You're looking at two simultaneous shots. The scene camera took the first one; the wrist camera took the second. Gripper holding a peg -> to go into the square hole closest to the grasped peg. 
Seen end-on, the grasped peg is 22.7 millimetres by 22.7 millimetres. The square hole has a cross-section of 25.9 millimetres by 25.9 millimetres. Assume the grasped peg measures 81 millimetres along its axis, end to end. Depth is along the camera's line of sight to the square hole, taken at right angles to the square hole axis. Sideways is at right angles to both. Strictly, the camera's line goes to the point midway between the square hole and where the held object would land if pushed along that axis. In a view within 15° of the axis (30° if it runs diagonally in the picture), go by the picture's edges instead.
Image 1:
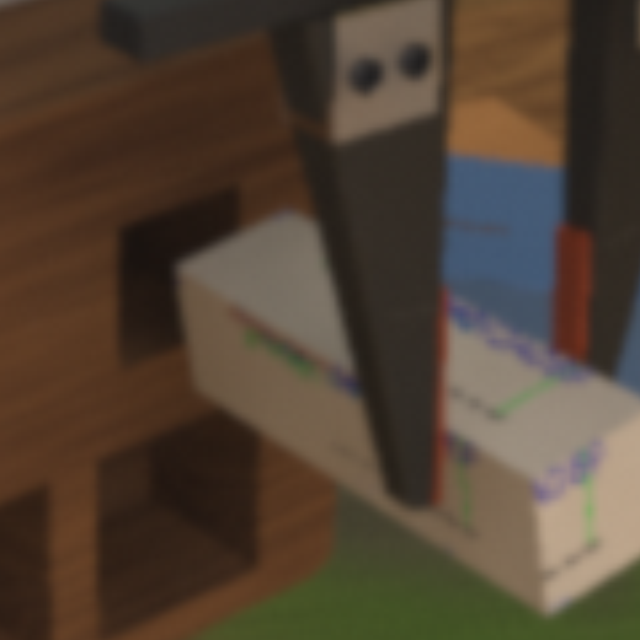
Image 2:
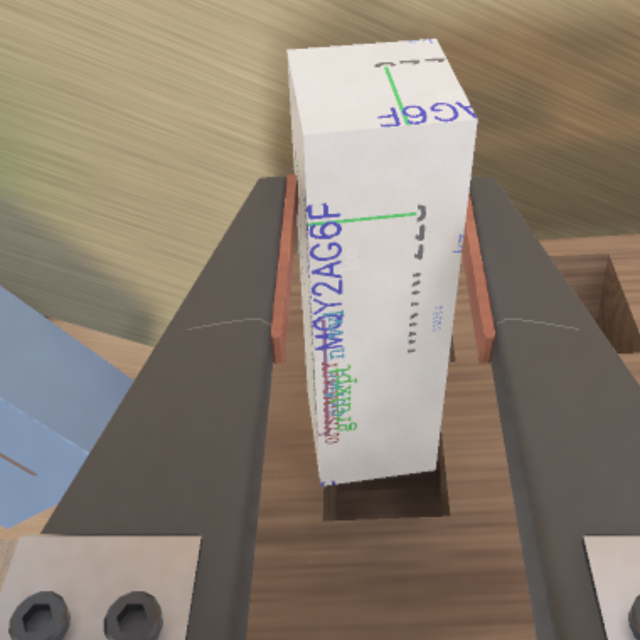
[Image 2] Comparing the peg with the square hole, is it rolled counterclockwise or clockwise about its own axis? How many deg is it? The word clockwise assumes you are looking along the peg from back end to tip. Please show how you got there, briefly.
Across its tip, its midline runs from x=313, y=436 to x=422, y=422
Matched to the square hole, that would run from x=313, y=429 to x=423, y=429
So it's rolled about 9° counterclockwise
=> Counterclockwise, 9°
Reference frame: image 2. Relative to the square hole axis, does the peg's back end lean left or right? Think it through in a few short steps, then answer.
Tip at x=368, y=429
50 mm back along its center line: x=372, y=249
If it were straight, that would be at x=350, y=244
The difference has a component of 21.7 px right
At about 6.05 px/mm, that's 21.7 / 6.05 = 3.6 mm
Its back end leans asin(3.6 / 50) = 4° that way, so its tip points left
=> Right
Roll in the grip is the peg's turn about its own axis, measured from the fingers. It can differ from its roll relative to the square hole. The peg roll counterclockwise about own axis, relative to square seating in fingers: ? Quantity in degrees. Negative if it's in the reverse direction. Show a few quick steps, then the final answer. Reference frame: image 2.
Across its tip, its midline runs from x=313, y=436 to x=422, y=422
Square in the fingers, that would run from x=313, y=429 to x=423, y=429
So it's rolled about 9° counterclockwise
=> 9
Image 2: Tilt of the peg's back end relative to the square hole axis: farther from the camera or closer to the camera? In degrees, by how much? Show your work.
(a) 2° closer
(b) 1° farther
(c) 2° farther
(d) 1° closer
If it were straight, the peg would be seen about 37° from end-on
It's seen about 35° from end-on
Its back end leans 37 - 35 = 2° closer to the camera, so its tip points farther from the camera
=> a
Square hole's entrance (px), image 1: x=180, y=276
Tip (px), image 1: x=241, y=298
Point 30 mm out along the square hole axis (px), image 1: x=304, y=345
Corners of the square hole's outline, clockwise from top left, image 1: x=117, y=227, x=240, y=182, x=239, y=323, x=118, y=372
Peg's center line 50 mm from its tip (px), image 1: x=449, y=421
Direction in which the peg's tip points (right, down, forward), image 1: [-0.59, -0.31, 0.74]
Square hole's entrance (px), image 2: x=384, y=463
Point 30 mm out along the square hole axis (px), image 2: x=376, y=371
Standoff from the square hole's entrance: 12.2 mm
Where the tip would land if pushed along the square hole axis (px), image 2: x=372, y=464
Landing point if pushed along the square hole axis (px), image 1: x=192, y=271
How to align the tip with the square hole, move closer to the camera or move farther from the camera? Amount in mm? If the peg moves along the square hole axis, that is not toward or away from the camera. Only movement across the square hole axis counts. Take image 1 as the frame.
Closer, 2.0 mm
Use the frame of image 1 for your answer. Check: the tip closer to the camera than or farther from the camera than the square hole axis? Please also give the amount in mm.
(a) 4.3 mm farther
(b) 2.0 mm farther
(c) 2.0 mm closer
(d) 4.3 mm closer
b
